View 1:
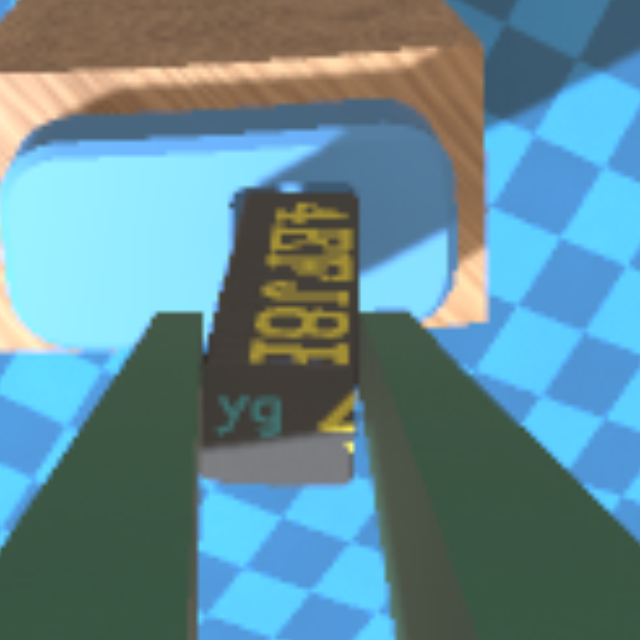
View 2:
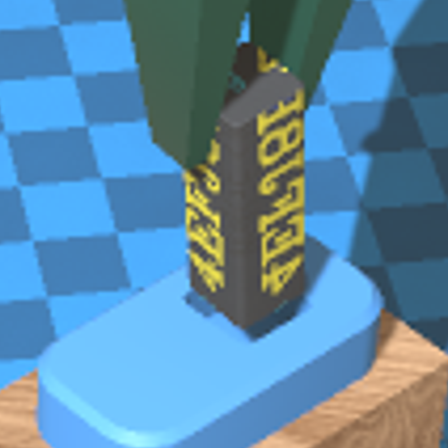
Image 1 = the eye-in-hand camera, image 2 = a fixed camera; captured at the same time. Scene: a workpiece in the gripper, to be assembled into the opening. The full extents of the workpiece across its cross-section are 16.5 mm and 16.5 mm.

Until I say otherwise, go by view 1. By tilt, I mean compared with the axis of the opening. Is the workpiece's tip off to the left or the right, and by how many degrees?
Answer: The right, 6°
